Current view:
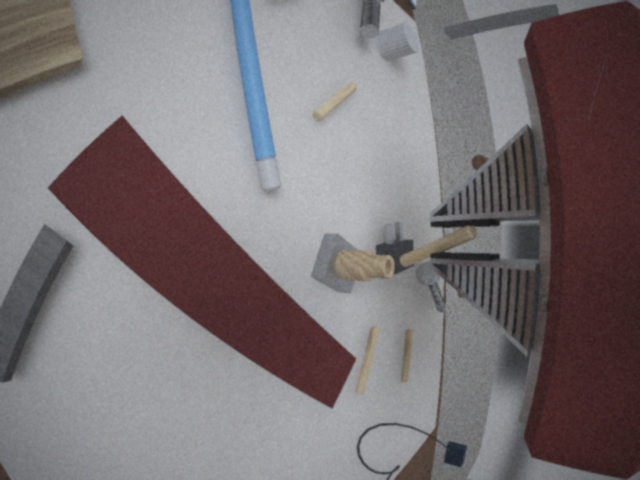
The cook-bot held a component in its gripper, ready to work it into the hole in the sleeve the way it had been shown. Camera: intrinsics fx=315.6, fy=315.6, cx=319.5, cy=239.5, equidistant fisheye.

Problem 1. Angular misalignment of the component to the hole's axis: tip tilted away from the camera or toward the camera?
away
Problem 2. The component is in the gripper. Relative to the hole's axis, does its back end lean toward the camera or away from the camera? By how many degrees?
toward, 25°
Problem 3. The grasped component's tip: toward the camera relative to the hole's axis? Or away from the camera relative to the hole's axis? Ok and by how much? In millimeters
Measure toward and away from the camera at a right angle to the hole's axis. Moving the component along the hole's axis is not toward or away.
away, 9.3 mm
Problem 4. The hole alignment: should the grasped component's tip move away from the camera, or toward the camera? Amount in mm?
toward, 9.3 mm
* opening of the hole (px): (389,267)
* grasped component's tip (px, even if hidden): (404,261)
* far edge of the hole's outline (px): (392,267)
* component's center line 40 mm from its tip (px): (470,232)
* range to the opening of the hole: 13.5 cm
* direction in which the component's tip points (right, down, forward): [-0.39, 0.31, 0.87]
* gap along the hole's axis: 2.2 mm
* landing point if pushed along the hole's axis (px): (399,260)
